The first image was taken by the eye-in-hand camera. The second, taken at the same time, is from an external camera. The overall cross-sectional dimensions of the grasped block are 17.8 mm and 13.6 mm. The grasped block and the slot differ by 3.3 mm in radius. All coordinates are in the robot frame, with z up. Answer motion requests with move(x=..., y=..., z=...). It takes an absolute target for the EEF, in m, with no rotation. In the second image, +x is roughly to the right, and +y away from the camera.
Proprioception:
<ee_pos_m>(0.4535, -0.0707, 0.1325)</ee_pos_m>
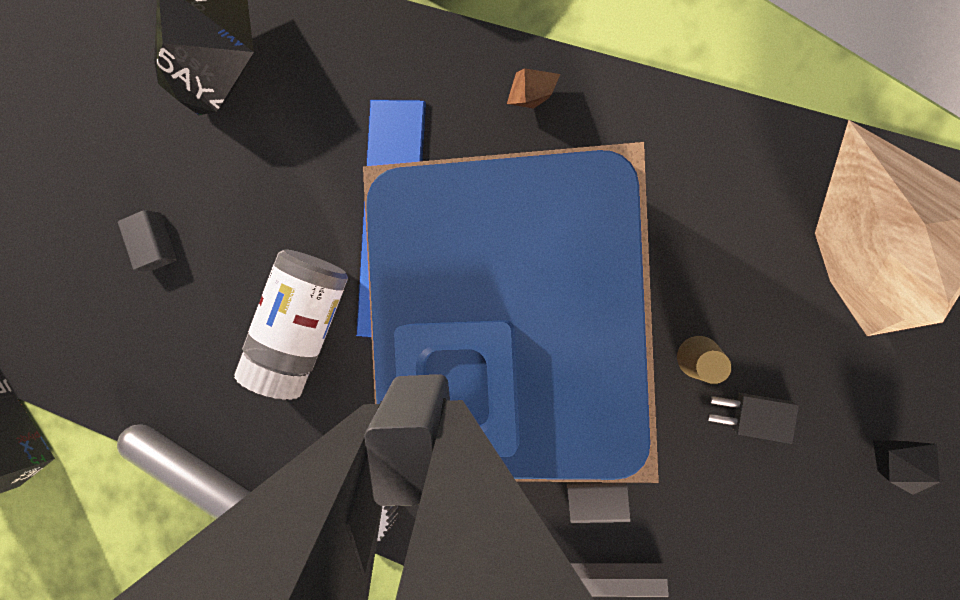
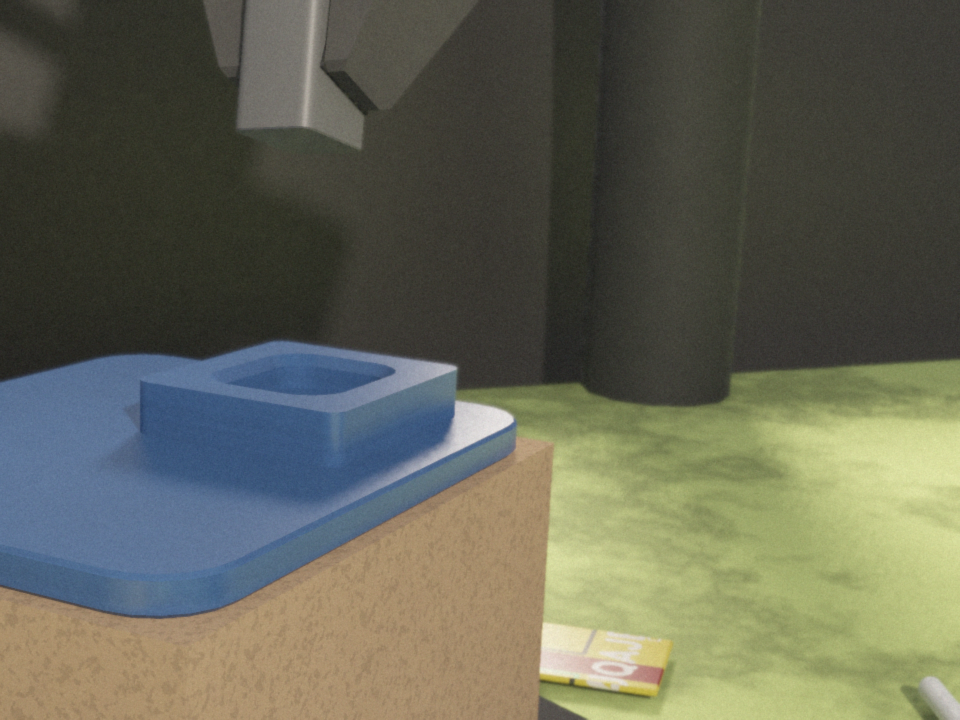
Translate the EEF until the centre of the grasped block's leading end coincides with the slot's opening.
move(x=0.4553, y=-0.0696, z=0.0959)
